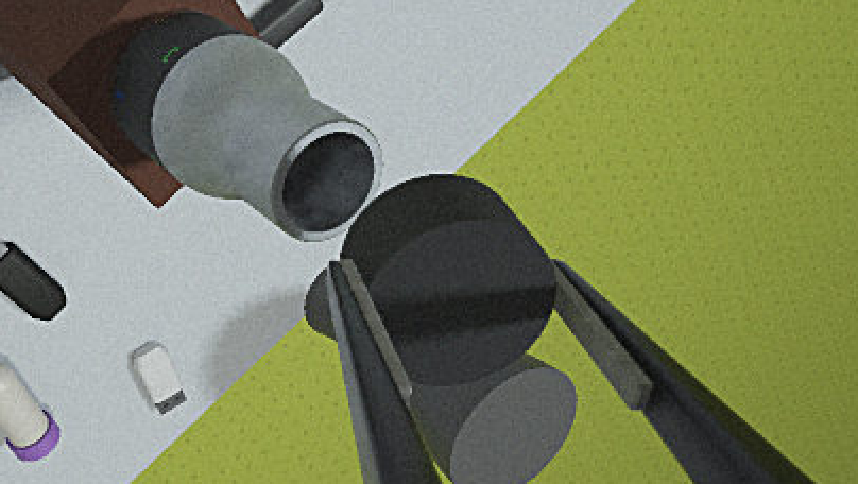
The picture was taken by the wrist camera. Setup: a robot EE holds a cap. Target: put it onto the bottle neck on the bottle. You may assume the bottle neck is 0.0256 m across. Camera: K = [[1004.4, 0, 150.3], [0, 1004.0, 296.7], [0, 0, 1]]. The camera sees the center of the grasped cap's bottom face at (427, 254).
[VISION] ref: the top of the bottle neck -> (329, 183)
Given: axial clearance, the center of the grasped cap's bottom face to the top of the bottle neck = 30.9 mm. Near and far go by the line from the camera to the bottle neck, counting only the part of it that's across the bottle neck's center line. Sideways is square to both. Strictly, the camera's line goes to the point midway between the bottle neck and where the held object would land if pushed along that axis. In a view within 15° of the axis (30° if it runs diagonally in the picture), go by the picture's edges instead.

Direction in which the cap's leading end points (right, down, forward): [-0.05, -0.52, 0.86]

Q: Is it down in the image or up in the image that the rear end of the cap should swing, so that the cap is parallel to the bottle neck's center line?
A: Up

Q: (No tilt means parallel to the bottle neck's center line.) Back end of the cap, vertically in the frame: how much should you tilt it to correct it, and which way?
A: 14°, up
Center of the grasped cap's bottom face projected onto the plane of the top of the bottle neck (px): (328, 189)

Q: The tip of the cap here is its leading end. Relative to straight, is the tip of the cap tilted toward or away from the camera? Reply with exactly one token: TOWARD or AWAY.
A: AWAY

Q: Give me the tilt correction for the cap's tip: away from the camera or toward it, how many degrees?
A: Toward the camera, 16°

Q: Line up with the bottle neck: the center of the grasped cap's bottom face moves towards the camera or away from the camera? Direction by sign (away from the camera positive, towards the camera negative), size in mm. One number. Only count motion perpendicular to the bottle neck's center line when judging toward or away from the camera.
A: -1
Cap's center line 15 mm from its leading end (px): (454, 300)
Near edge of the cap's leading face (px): (364, 206)

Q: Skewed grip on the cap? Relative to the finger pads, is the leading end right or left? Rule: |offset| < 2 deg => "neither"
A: neither
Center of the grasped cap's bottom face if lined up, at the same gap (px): (428, 248)
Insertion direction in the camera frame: [-0.40, -0.45, 0.80]
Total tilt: 21 deg
